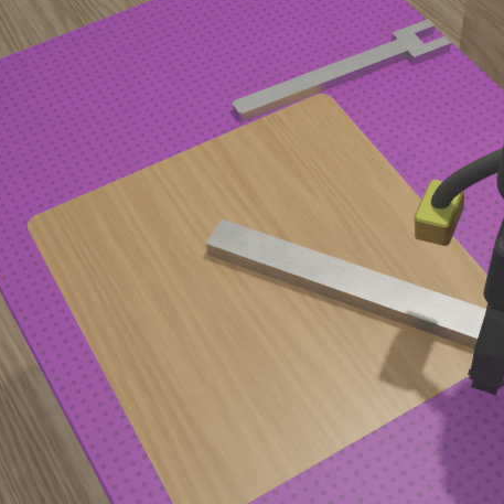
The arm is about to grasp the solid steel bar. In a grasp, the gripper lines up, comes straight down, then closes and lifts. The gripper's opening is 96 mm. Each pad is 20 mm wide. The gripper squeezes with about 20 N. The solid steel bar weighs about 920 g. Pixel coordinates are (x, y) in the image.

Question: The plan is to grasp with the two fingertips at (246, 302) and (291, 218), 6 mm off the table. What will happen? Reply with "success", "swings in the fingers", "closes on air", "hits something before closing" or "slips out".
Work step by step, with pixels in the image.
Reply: Way in: clear.
The fingers overlap it by 11 mm from their tips.
Width at the pads: 29 mm
Once gripped, the pads press on it head-on.
Weight: about 920 g
Center of mass: (343, 281), 68 mm horizontally from the middle of where it's gripped
That's more twist than the pads can resist.
Answer: swings in the fingers
